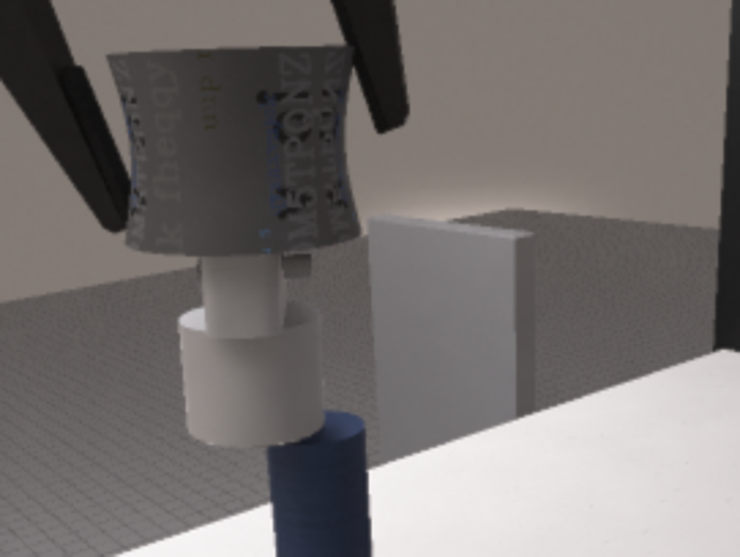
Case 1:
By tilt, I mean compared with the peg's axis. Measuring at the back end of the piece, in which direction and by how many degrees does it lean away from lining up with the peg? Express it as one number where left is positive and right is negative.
-2°
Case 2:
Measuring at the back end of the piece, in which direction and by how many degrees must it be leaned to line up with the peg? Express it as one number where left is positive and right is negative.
+2°
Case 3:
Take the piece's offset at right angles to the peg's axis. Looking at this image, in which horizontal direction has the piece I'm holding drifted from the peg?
To the left.
